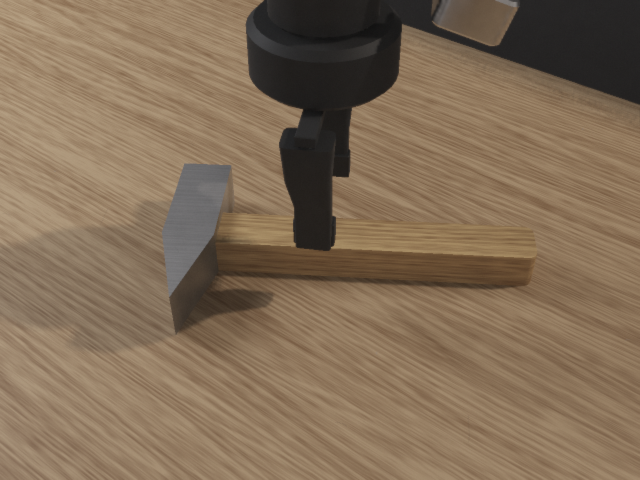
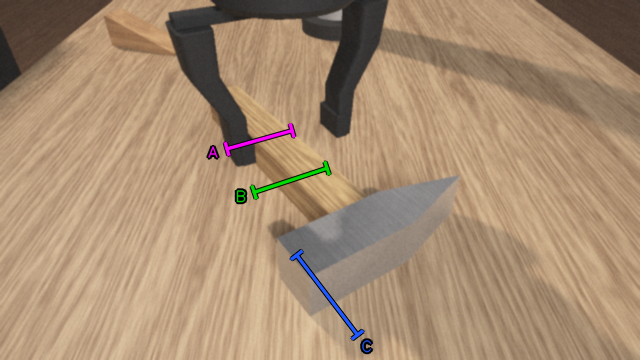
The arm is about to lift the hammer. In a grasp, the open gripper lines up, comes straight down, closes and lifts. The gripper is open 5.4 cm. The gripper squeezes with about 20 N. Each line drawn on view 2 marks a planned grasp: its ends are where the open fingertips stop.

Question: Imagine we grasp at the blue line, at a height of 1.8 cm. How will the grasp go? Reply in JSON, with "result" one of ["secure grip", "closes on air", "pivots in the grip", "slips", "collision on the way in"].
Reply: {"result": "collision on the way in"}
